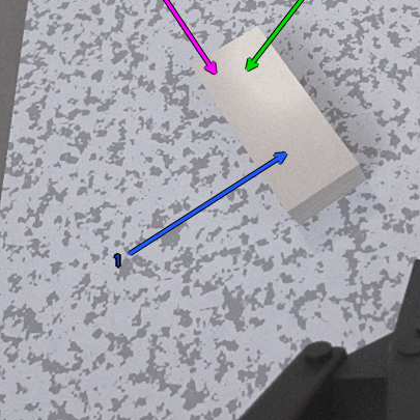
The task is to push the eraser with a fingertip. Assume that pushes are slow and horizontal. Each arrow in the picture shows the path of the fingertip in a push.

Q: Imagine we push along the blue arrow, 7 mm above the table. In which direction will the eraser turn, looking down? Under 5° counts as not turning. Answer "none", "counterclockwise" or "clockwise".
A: counterclockwise
